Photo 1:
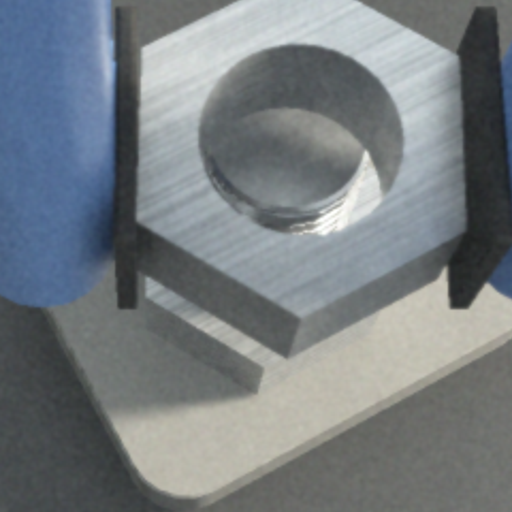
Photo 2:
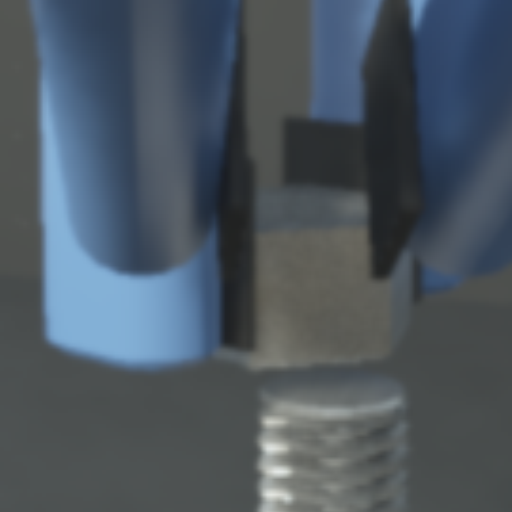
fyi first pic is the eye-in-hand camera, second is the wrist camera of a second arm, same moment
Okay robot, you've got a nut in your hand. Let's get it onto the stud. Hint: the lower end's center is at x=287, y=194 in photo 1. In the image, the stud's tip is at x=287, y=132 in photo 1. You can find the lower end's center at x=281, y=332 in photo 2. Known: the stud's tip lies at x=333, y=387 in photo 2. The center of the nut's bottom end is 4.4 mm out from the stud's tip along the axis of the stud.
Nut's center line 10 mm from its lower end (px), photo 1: x=297, y=153
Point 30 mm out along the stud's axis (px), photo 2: x=334, y=99
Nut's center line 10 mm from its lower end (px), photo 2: x=281, y=240
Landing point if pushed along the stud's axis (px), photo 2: x=281, y=373
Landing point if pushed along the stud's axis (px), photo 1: x=283, y=211

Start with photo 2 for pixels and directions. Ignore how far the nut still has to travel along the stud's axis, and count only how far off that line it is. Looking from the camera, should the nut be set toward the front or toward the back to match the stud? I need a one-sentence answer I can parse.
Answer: It should be set toward the front.

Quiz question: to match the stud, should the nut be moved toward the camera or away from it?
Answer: Toward it

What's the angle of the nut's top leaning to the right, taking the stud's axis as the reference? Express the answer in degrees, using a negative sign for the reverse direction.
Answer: 0

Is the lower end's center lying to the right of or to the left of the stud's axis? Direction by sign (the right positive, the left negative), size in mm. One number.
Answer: -5.5

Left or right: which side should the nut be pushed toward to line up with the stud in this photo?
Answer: right

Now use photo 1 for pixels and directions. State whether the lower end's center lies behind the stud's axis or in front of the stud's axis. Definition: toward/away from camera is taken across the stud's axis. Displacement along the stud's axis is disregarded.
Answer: In front

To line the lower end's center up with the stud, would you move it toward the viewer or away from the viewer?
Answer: Away
